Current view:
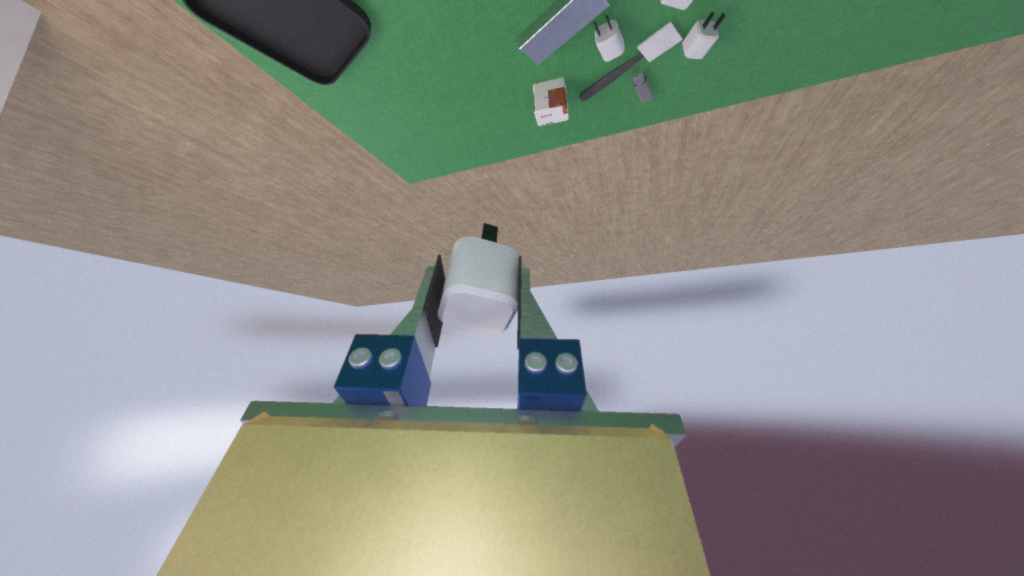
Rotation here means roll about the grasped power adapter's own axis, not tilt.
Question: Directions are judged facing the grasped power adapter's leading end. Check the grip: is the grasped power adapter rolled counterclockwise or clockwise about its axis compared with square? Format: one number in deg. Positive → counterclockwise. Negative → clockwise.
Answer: +18
